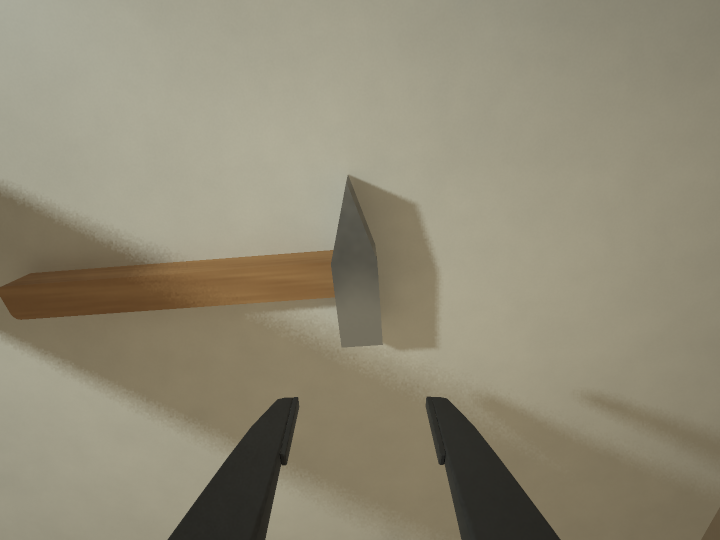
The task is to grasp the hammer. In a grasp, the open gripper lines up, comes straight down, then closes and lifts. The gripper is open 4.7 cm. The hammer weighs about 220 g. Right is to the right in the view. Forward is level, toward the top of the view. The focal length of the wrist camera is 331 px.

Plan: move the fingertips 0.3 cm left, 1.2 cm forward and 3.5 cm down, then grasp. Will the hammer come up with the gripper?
No.

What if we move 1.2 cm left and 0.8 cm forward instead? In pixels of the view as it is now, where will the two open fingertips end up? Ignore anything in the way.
(263, 384) and (393, 383)

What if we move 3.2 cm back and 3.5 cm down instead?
(315, 396) and (408, 395)
